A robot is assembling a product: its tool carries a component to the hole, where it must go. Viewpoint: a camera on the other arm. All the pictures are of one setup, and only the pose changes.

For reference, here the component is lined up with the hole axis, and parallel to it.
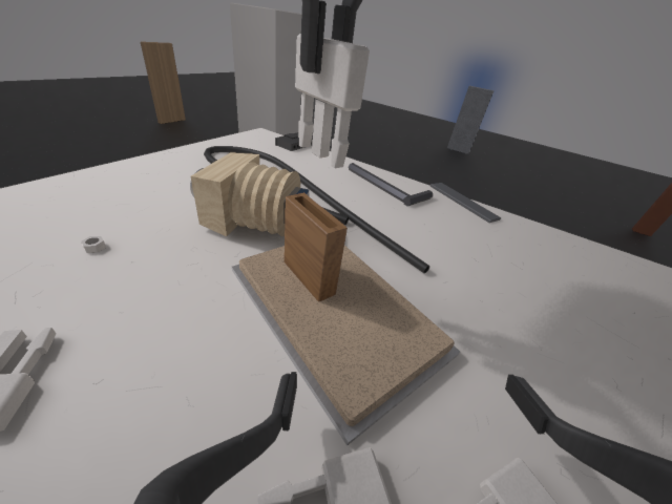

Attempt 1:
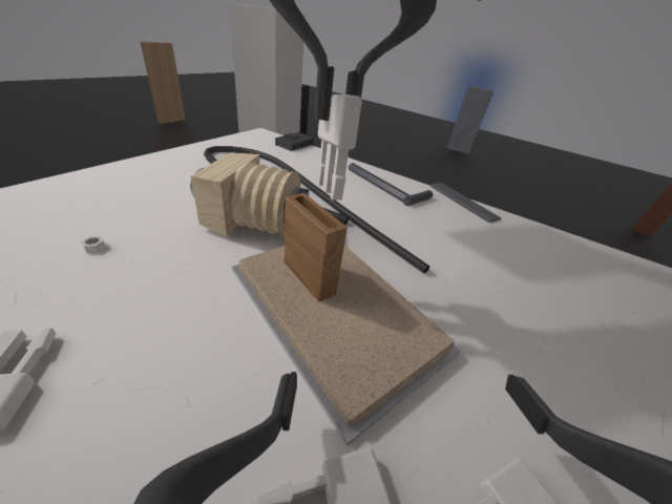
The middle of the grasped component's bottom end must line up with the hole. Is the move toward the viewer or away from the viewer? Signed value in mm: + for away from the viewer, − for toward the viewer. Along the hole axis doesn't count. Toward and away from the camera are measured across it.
-3
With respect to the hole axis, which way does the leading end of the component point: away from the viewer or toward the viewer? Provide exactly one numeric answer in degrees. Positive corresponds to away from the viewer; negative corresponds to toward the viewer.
-11.8
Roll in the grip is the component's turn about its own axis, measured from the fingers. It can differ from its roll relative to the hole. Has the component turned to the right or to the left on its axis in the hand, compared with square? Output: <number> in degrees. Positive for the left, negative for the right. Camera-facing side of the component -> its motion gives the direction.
0.0
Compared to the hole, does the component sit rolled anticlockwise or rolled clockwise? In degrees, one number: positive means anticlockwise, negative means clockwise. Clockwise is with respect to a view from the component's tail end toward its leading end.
-21.4

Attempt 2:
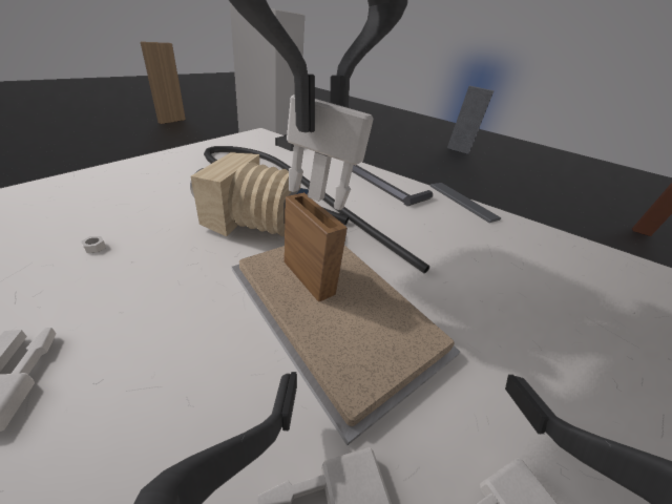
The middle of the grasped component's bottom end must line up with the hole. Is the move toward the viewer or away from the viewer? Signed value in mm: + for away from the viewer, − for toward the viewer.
0
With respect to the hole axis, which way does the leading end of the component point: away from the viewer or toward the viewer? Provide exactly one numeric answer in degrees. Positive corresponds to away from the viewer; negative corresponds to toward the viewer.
-3.7
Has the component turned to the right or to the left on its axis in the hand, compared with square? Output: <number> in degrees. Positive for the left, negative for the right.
-26.6
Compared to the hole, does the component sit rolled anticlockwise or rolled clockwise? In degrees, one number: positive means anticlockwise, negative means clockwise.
26.6

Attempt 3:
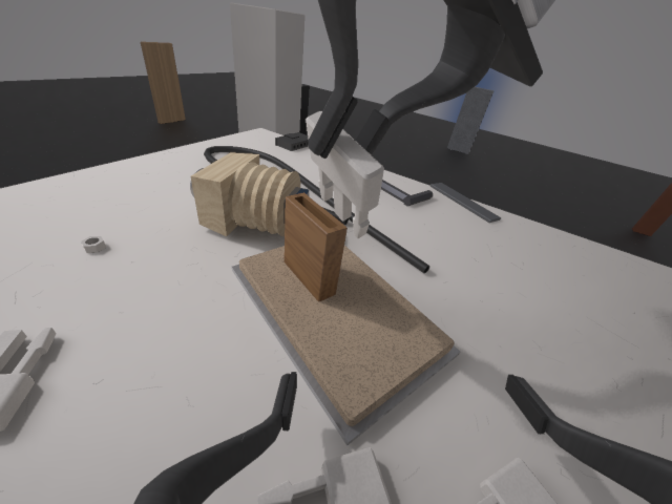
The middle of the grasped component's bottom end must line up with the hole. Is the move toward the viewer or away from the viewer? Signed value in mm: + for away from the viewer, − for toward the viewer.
11
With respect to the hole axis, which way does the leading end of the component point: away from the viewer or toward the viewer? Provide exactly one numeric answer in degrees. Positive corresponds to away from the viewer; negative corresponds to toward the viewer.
24.3
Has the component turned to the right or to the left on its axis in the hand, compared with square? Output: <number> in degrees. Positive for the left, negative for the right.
-7.5
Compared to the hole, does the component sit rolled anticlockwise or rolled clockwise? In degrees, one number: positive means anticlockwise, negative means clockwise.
0.0

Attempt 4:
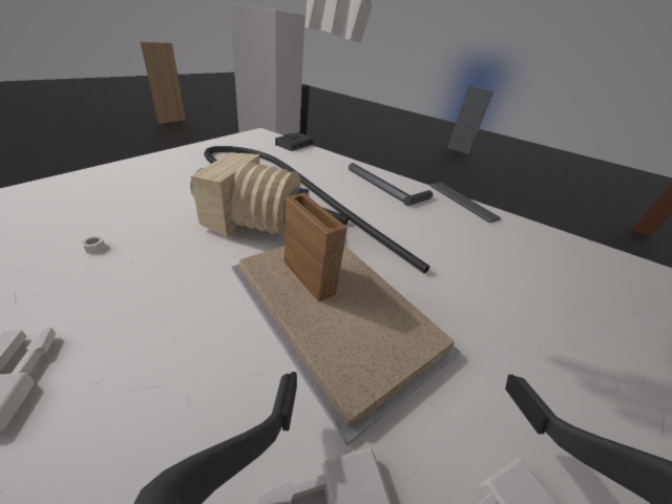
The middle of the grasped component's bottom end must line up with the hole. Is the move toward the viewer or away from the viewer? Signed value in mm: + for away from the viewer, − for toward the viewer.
0
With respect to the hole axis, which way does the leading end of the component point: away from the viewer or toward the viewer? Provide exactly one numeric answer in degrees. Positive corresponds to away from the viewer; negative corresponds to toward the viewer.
-1.2
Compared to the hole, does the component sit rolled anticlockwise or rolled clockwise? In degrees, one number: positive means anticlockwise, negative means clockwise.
-0.5

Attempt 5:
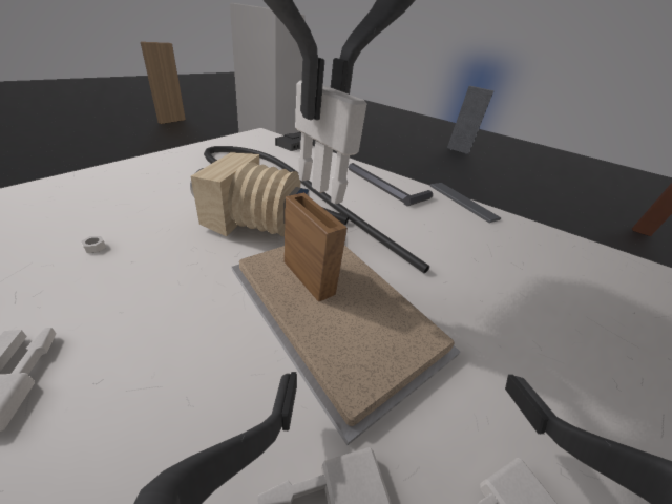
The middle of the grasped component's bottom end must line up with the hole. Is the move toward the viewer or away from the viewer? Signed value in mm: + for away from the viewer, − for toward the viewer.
2
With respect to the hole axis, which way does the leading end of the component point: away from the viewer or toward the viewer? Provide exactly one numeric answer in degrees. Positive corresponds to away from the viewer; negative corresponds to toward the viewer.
0.0
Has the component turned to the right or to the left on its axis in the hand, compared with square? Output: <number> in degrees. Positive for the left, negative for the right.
-2.6
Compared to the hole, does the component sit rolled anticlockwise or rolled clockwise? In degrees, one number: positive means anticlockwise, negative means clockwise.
2.6

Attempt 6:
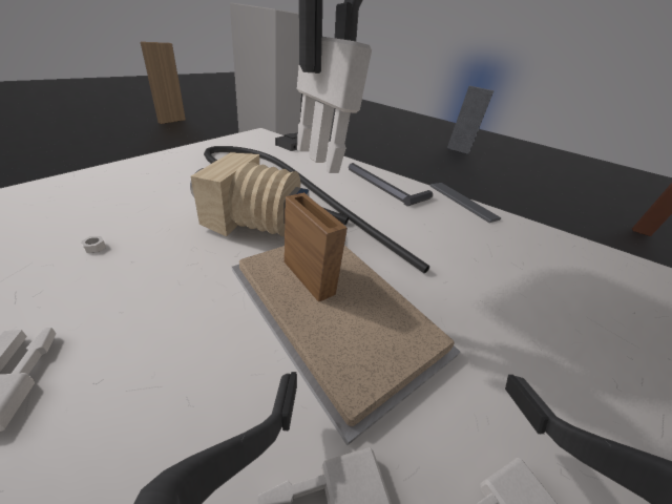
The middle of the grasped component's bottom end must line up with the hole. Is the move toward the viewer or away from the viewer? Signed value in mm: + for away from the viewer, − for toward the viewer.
7
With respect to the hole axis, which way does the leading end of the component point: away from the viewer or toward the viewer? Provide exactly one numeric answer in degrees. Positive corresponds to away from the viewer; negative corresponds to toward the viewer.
-3.5
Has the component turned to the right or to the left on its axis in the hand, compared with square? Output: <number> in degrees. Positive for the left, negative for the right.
0.0
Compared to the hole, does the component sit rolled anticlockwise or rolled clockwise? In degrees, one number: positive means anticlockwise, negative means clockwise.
-5.1

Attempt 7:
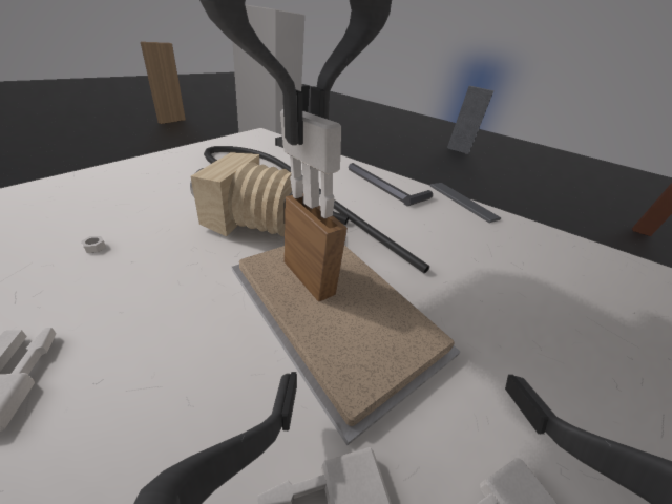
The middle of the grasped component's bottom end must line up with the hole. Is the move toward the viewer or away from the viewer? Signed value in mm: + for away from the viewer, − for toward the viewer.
-3
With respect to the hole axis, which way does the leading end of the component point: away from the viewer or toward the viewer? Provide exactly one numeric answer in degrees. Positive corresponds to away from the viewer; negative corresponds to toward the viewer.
-0.7
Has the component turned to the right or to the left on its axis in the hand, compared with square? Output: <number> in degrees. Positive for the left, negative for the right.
-0.1
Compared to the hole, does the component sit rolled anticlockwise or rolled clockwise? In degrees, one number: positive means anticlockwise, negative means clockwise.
1.9
